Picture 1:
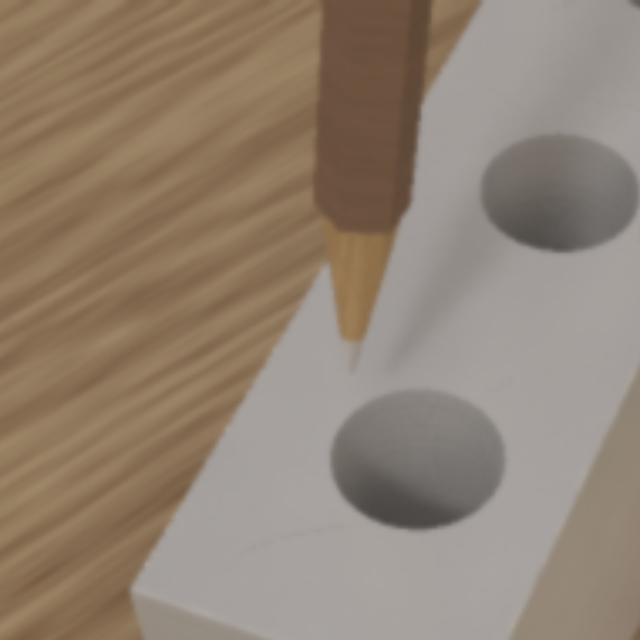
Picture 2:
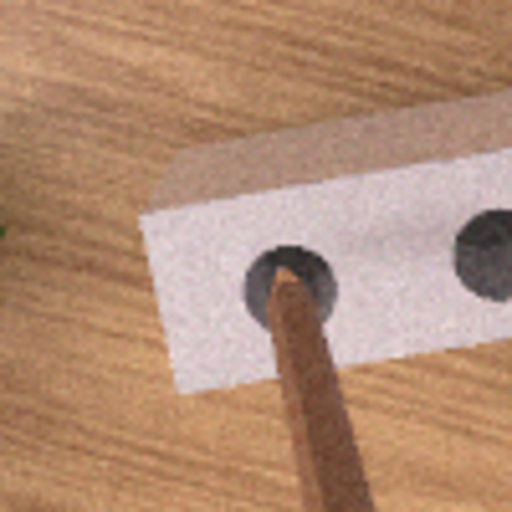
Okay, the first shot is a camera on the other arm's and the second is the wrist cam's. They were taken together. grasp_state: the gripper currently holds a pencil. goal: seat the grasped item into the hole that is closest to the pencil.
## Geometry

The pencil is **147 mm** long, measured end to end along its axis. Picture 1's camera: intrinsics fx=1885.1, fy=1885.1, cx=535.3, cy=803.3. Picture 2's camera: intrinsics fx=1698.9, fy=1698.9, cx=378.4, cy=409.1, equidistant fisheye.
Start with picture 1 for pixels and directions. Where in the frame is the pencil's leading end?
[349, 371]

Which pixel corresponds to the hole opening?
[418, 458]

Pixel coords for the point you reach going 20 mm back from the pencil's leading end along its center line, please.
[364, 171]

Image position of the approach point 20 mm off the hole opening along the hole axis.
[410, 290]

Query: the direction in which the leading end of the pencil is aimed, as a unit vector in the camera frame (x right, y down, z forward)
[-0.14, 0.52, 0.84]

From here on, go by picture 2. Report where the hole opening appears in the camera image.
[290, 291]

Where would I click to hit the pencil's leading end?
[282, 267]

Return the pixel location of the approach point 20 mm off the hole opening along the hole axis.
[283, 326]

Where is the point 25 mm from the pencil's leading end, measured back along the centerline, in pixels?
[294, 321]

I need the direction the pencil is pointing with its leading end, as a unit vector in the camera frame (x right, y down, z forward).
[-0.12, -0.37, 0.92]

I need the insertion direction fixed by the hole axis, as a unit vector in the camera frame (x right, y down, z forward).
[0.00, -0.32, 0.95]

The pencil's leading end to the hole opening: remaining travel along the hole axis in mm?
8.1 mm

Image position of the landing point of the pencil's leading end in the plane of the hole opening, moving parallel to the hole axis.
[284, 255]

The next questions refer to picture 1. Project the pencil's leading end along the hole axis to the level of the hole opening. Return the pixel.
[355, 434]

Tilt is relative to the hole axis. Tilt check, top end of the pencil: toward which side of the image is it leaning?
Right

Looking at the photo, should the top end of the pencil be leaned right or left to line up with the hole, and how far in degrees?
Left, 6.8°

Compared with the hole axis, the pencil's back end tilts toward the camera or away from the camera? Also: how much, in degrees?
3.7° away

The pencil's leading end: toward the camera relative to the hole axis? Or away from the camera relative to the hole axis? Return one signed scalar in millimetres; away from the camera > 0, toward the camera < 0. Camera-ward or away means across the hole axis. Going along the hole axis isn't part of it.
2.9

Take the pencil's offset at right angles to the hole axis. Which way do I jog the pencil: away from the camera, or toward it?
toward
